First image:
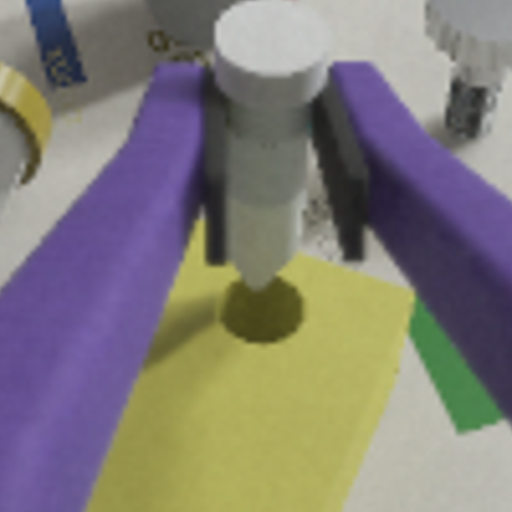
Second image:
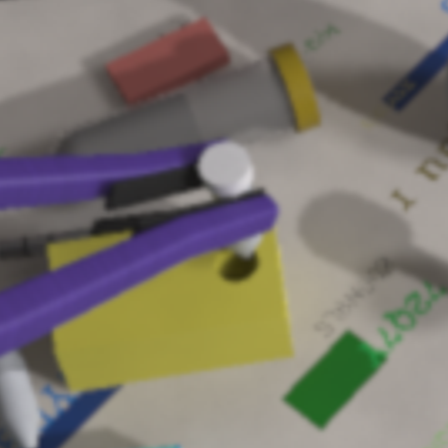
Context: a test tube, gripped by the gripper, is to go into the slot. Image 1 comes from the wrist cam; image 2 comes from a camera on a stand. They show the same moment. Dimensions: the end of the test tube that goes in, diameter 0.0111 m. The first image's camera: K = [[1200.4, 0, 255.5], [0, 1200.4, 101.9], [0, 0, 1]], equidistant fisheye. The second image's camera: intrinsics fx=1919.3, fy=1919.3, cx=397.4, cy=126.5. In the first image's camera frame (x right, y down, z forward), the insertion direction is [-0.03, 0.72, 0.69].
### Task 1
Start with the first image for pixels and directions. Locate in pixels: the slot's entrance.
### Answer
[261, 308]
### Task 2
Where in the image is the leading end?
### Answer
[257, 282]
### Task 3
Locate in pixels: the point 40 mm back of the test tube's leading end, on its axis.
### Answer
[269, 79]
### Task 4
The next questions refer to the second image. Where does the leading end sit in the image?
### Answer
[246, 252]
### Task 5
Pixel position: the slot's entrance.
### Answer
[236, 262]
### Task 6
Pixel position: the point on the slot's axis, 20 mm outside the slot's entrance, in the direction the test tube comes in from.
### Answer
[228, 226]
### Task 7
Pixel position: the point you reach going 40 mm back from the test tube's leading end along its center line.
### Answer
[228, 177]
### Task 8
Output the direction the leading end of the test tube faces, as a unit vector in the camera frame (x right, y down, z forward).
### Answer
[0.05, 0.55, 0.84]
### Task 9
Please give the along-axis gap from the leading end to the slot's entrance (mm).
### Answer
1 mm
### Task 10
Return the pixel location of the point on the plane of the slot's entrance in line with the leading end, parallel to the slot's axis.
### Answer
[246, 255]
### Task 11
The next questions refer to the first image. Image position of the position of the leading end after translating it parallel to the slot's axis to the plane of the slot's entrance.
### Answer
[256, 288]
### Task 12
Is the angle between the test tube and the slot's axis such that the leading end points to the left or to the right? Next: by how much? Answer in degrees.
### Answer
Left, 0.5 deg
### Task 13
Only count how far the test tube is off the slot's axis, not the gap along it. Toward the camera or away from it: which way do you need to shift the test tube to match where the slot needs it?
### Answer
Toward
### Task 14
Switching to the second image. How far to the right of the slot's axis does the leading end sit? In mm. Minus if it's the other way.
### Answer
3
